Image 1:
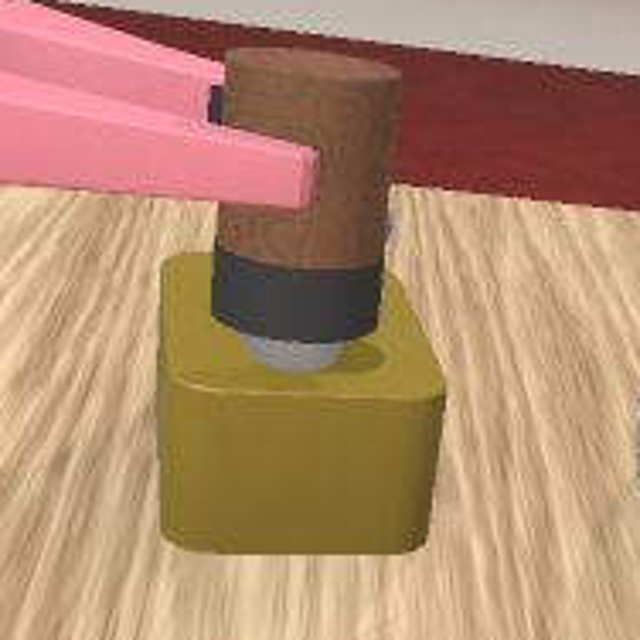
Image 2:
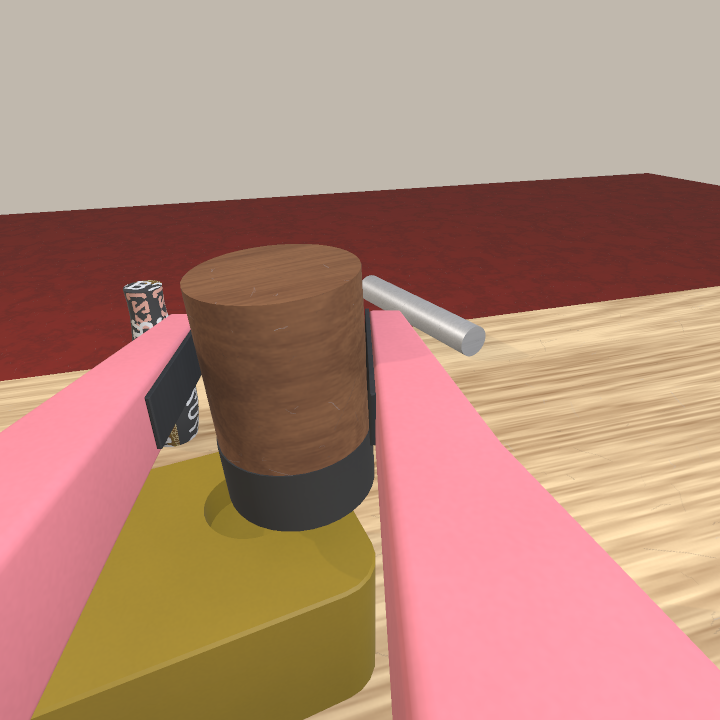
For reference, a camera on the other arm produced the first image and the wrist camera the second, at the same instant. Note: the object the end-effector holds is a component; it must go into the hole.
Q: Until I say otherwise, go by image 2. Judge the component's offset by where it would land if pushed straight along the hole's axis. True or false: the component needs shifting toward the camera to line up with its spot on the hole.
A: False
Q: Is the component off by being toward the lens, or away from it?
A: Toward the lens, 7 mm.
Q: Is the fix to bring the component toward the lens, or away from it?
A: Away from the lens, 7 mm.
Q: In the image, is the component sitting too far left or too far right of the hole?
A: Right
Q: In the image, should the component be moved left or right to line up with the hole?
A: Left
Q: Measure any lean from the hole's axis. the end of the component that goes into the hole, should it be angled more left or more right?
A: left
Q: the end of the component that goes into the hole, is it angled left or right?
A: right
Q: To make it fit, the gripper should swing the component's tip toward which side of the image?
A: Left
